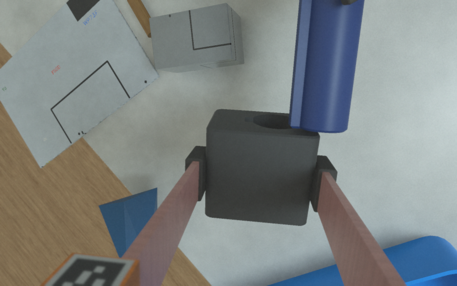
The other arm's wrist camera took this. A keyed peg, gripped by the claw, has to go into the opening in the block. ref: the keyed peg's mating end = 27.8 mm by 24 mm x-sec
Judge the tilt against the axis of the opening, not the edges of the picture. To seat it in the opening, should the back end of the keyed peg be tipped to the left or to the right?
right

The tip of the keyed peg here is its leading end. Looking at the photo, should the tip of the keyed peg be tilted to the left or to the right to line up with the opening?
To the left.

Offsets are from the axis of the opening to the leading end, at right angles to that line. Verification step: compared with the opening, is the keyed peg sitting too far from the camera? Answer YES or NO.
NO

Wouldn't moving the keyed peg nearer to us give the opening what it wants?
No

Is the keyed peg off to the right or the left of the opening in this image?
The right

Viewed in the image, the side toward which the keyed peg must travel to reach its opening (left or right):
Left

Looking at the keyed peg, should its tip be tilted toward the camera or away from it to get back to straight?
away

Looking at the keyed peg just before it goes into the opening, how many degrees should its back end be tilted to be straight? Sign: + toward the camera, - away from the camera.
+8°
